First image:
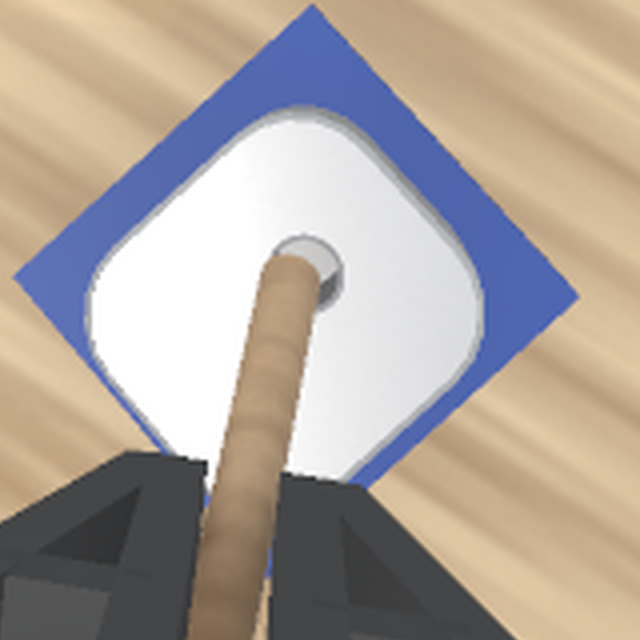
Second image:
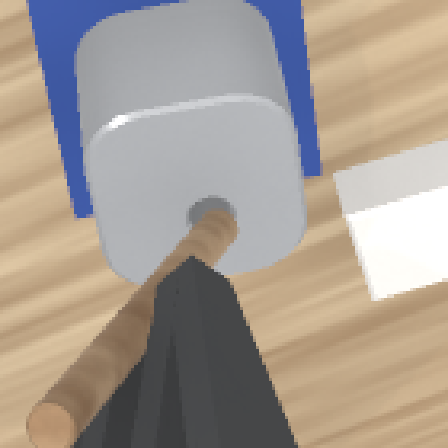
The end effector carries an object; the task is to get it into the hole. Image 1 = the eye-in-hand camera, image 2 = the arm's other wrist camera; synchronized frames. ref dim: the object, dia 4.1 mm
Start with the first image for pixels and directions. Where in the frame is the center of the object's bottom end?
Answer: (291, 275)
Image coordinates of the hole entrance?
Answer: (305, 275)
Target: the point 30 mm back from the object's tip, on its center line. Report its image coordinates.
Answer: (222, 608)
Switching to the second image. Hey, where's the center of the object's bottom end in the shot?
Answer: (219, 227)
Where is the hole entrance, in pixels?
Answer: (210, 216)
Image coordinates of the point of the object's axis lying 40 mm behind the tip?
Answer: (91, 380)
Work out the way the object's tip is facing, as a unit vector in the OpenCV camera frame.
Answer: [0.28, -0.11, 0.95]
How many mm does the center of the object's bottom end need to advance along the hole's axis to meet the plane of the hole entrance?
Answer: 2.3 mm
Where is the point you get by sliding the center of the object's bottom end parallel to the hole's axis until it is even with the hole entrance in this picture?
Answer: (216, 211)
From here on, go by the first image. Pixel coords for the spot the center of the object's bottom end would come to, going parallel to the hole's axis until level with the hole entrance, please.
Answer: (292, 272)
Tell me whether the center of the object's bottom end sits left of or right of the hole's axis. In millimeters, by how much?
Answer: Left, 0.9 mm
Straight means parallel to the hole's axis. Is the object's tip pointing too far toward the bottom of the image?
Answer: No
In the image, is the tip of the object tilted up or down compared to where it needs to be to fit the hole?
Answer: up
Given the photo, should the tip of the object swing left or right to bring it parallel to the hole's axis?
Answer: Left
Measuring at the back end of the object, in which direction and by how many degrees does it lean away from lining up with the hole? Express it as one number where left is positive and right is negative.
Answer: +7°
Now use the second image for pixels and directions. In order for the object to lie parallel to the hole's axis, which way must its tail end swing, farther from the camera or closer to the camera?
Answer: Farther
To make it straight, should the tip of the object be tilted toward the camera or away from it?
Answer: The tip should be tilted 28° toward the camera.
